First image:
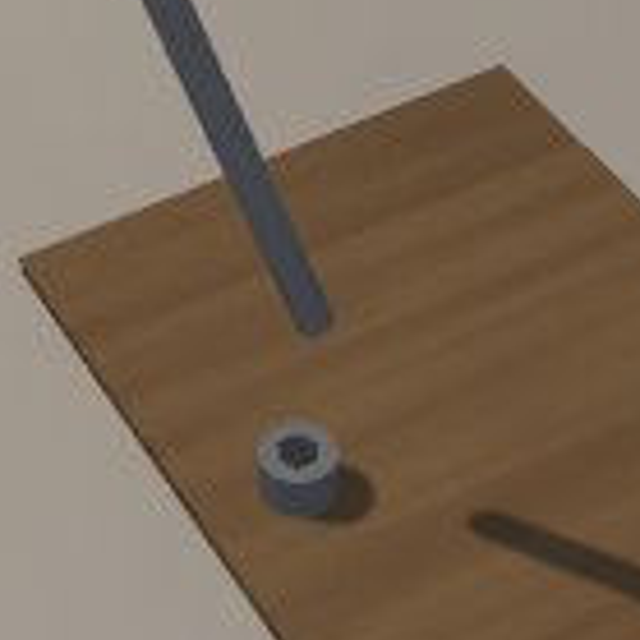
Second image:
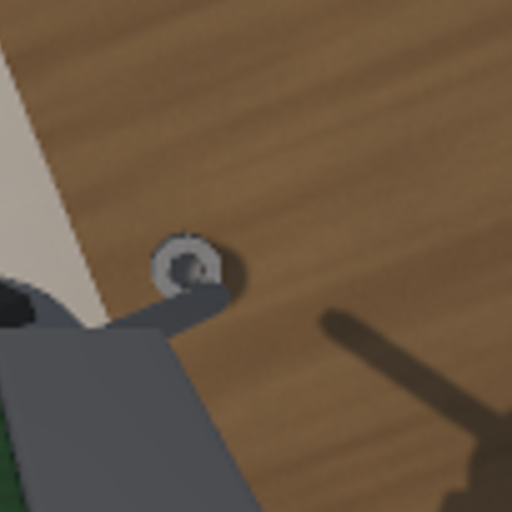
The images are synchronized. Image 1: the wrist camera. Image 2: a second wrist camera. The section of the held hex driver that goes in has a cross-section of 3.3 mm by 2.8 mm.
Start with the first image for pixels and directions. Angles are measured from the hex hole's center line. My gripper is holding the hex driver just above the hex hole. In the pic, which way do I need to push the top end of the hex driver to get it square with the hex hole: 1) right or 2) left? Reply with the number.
1

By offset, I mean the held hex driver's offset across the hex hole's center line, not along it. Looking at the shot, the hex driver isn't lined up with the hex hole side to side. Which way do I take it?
Left
